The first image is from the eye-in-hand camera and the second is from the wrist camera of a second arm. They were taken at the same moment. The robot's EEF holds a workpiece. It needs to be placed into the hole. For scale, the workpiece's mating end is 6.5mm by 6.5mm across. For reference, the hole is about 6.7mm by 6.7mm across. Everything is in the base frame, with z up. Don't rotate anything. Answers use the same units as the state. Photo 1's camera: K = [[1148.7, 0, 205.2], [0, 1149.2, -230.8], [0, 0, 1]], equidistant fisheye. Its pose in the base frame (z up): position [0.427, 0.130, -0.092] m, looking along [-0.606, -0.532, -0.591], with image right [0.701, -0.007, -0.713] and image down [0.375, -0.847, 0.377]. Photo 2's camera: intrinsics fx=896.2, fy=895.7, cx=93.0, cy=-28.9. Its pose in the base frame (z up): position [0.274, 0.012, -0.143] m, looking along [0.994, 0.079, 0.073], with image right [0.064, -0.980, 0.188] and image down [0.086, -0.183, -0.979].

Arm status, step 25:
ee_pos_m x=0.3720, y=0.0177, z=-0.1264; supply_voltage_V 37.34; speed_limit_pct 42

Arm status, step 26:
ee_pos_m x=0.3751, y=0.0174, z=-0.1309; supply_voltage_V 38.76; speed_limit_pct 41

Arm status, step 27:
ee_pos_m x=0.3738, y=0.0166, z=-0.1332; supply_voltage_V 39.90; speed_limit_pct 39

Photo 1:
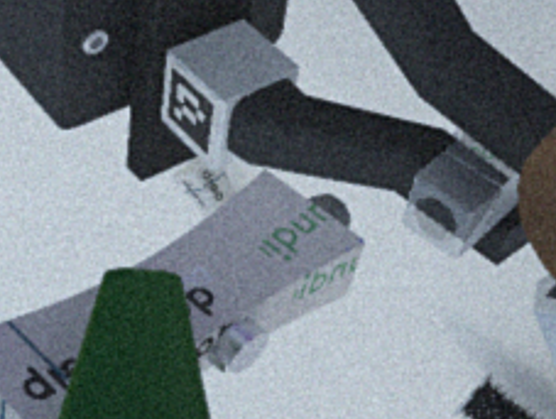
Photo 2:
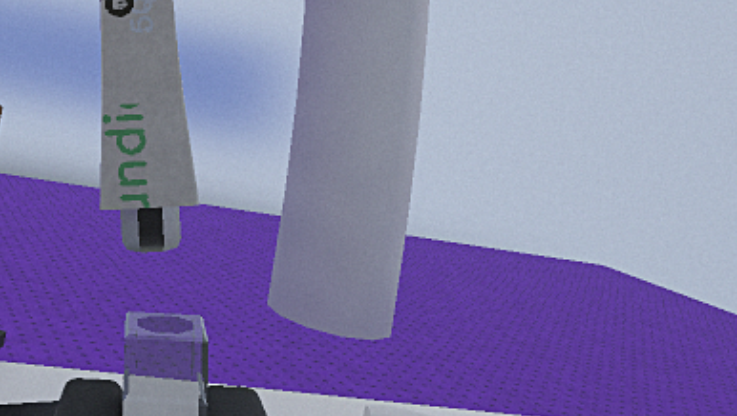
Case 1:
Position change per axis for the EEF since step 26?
x=-0.0013, y=-0.0008, z=-0.0023
